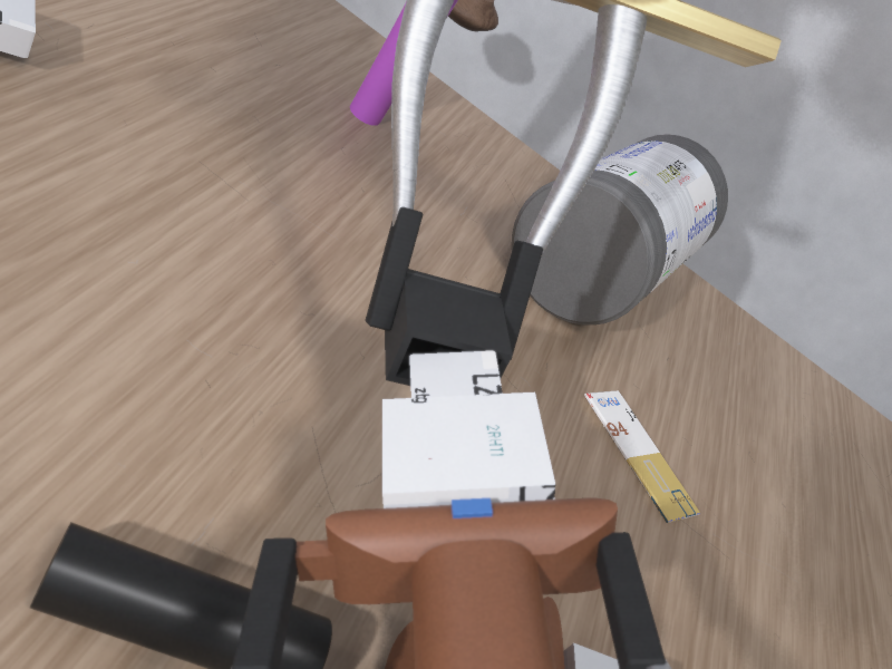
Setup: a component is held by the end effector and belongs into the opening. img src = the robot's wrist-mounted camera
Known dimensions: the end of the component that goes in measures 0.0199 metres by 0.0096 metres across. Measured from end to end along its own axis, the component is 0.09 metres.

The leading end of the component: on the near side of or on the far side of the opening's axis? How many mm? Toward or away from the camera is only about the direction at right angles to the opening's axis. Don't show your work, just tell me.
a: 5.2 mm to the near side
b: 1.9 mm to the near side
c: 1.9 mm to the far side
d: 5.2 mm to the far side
b
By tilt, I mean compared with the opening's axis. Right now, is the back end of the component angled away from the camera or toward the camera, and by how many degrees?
Toward the camera, 3 degrees
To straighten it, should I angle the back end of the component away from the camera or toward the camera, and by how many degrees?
Away from the camera, 3 degrees
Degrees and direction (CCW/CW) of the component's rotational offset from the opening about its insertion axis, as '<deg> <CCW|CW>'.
21 CCW
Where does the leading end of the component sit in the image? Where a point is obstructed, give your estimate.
[452, 368]
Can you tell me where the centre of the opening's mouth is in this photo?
[448, 368]
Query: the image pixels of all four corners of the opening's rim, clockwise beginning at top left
[412, 337], [502, 359], [483, 397], [395, 376]
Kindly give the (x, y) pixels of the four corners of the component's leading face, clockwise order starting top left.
[411, 354], [492, 350], [492, 381], [413, 385]
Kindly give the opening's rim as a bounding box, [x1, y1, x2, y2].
[395, 337, 502, 397]
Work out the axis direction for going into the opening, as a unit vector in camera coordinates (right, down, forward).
[-0.07, -0.61, 0.79]
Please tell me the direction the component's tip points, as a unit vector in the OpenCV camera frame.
[-0.06, -0.56, 0.82]
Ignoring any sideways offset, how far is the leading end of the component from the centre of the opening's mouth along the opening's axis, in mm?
2.4 mm
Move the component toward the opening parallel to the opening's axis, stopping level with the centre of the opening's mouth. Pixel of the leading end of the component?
[451, 361]
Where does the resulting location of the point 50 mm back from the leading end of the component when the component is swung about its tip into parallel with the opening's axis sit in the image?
[471, 533]
